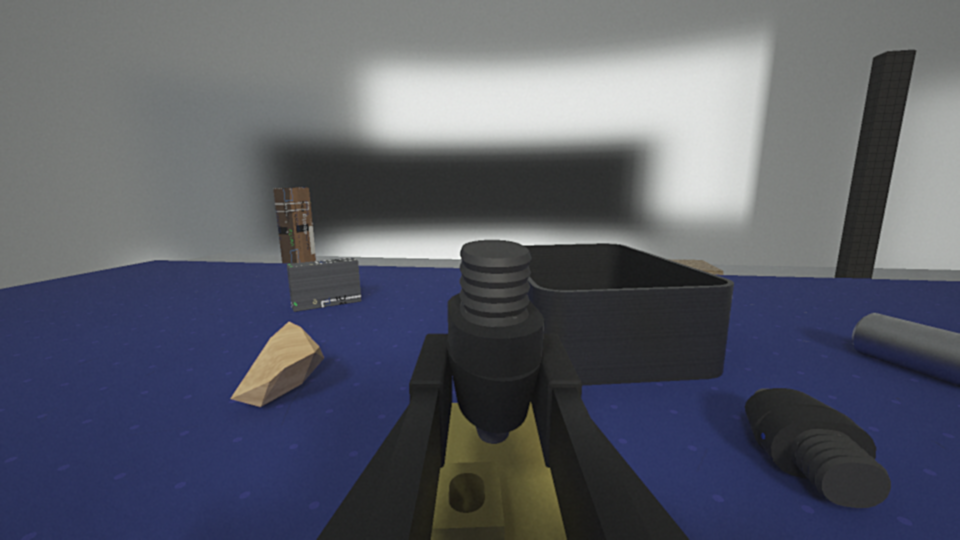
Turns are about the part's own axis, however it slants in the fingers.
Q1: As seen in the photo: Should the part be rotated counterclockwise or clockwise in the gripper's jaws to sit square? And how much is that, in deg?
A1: Clockwise, 12°
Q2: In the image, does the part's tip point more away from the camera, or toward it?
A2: Away
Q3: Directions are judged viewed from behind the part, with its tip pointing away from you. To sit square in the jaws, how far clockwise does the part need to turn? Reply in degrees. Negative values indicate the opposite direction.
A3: 12
